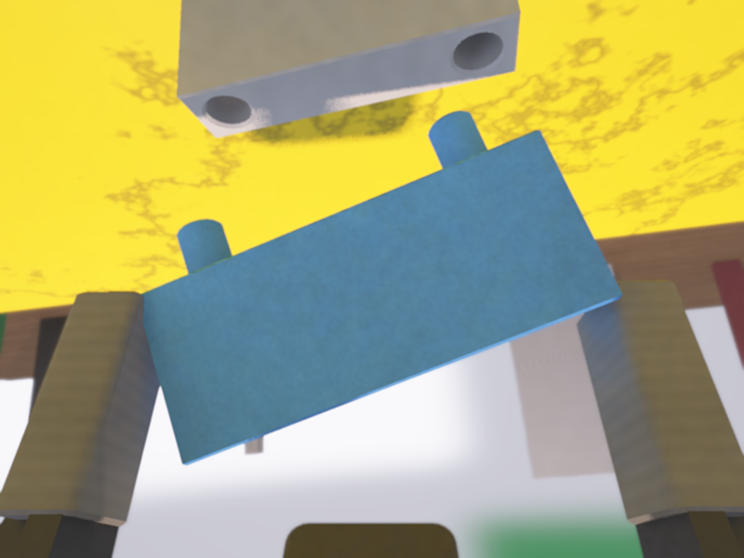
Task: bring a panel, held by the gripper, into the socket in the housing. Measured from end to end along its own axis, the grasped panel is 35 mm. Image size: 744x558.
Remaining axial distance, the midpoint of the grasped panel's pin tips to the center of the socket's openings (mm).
16 mm

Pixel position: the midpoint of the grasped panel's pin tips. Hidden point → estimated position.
(321, 176)

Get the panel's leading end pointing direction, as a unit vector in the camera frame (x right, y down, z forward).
[-0.35, -0.91, 0.20]

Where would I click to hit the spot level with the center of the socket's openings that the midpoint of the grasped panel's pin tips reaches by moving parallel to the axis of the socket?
(316, 93)

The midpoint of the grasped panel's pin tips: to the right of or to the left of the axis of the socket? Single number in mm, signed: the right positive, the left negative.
-5

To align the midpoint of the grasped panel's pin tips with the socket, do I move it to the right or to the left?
Right

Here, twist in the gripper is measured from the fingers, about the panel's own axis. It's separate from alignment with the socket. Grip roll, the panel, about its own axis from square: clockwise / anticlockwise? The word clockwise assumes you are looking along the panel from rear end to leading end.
Anticlockwise

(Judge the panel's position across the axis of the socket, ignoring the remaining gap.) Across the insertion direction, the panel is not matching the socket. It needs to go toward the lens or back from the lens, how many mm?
Toward the lens, 2 mm.

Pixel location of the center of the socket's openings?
(347, 85)

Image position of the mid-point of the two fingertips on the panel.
(370, 308)

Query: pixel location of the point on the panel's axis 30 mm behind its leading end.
(389, 353)

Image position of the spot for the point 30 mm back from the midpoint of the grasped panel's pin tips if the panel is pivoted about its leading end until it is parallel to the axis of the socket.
(332, 364)

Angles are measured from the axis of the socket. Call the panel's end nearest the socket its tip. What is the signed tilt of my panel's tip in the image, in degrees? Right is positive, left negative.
-16°

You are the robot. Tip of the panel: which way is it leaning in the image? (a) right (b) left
b

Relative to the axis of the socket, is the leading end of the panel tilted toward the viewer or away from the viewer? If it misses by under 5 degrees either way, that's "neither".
neither

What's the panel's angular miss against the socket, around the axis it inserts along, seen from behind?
4 degrees clockwise

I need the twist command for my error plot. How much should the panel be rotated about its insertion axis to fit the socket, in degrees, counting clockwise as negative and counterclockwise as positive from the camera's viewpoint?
4°
